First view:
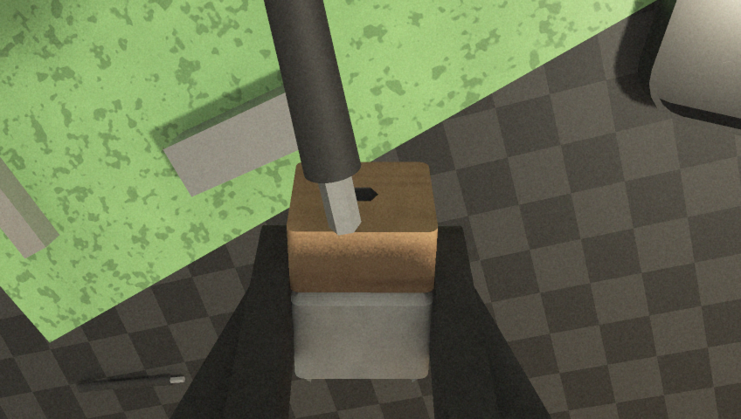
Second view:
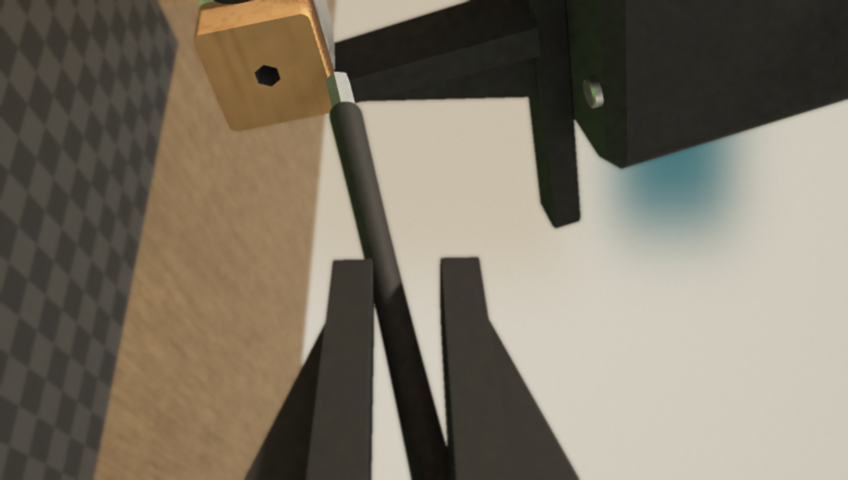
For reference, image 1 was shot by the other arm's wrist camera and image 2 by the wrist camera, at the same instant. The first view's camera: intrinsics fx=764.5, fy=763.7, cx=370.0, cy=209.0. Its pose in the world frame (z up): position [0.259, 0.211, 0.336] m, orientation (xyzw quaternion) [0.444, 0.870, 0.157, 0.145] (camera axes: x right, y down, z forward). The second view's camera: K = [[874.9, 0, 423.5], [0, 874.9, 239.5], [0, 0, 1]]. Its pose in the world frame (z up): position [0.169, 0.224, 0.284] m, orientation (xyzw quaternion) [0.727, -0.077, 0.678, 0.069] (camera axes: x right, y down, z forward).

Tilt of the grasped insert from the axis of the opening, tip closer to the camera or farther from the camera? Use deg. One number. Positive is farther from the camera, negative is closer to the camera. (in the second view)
-8
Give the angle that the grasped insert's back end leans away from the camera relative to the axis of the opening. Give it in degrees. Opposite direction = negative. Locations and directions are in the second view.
8
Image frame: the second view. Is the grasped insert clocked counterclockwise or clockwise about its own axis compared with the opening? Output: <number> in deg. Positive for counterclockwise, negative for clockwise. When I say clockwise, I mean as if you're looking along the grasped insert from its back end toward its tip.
3
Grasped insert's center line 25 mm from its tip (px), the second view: (369, 215)
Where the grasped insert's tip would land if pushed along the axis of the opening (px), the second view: (337, 72)
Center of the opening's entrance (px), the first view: (362, 194)
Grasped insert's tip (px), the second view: (337, 80)
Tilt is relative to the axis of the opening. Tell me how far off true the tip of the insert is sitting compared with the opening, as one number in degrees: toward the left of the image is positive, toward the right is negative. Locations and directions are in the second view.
8°
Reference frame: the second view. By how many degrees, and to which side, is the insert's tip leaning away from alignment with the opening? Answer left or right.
8 degrees, left
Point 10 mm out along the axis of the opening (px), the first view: (362, 117)
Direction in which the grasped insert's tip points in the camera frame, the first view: [0.16, 0.78, 0.61]
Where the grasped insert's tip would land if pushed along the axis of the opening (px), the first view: (345, 239)
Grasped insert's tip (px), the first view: (345, 225)
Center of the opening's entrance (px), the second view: (267, 75)
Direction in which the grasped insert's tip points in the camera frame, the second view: [-0.22, -0.78, 0.58]
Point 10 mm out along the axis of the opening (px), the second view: (264, 118)
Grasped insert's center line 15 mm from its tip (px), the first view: (317, 105)
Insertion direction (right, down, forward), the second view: [-0.09, -0.70, 0.71]
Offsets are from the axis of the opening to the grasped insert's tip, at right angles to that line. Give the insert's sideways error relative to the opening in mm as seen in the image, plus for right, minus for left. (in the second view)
+9.8 mm
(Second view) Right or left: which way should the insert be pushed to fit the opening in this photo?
It should be pushed to the left.
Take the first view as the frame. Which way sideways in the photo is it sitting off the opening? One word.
left
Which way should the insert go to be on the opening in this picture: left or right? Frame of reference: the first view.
right
